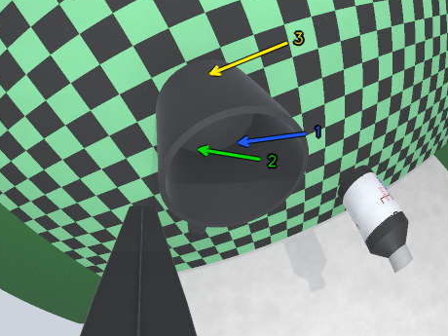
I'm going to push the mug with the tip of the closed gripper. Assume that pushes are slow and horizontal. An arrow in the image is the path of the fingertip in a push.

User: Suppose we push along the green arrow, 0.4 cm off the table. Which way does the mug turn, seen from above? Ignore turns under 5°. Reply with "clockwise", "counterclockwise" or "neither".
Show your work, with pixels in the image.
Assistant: The push goes from (258, 159) to (199, 149).
In the image, it goes mostly left.
The center of mass is at (216, 139). Projected to the push's height, it's at (207, 119).
The push's line passes below the center of mass.
Pushing left, below the center of mass, turns it clockwise.
Answer: clockwise
